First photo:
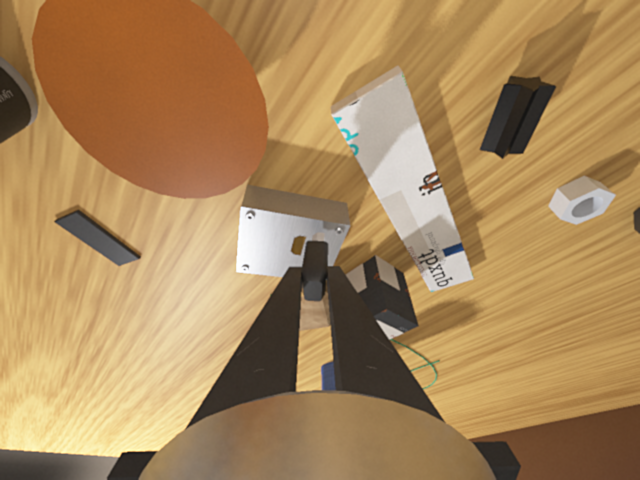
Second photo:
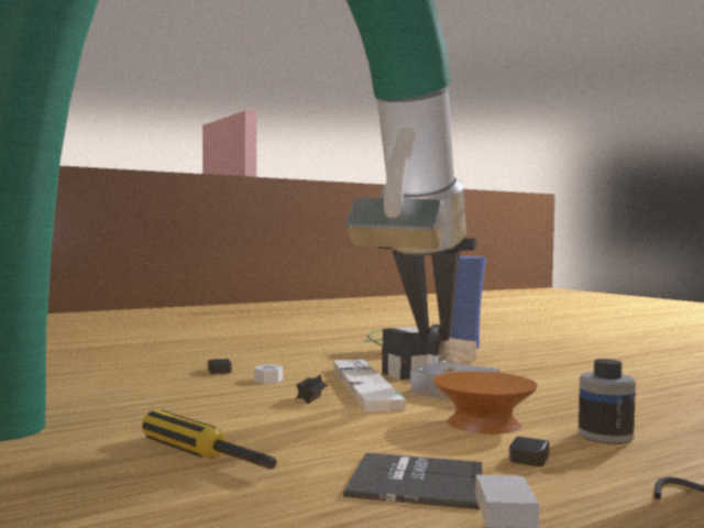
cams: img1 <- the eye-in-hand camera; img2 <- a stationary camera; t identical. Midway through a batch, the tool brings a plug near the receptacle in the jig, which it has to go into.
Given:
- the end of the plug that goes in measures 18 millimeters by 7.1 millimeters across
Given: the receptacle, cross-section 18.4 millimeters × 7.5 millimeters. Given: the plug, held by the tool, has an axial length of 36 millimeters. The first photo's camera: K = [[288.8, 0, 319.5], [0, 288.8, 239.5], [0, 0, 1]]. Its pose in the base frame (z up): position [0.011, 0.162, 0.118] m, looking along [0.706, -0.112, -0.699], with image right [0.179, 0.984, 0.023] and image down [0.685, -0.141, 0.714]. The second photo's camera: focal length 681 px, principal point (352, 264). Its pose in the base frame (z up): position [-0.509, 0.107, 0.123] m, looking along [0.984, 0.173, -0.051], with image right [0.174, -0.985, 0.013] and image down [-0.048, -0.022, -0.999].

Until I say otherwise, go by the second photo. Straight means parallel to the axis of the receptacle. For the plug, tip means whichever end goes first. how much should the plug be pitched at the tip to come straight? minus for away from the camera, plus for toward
+2.8°

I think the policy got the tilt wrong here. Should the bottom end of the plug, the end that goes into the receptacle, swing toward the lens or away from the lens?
toward

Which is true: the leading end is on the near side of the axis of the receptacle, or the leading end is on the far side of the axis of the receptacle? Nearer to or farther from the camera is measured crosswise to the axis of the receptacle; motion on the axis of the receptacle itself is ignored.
Near side

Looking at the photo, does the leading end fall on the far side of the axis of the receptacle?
No

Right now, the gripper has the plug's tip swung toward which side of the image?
Left

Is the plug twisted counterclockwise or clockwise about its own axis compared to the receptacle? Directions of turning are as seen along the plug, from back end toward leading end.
Counterclockwise

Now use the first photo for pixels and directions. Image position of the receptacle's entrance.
(297, 245)

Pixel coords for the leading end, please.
(318, 243)

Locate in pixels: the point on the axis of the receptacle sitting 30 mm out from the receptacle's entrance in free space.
(296, 283)

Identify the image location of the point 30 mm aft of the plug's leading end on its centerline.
(313, 282)

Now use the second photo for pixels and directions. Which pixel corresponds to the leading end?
(432, 362)

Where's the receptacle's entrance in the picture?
(448, 370)

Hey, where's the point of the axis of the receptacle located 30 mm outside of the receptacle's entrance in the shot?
(449, 339)

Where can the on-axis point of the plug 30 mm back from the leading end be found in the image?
(436, 331)

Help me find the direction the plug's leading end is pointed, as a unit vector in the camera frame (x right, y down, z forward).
[-0.10, 0.99, 0.11]

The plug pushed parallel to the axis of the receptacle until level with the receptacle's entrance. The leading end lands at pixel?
(432, 371)

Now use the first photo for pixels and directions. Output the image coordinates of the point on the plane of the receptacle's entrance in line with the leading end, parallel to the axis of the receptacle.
(318, 233)
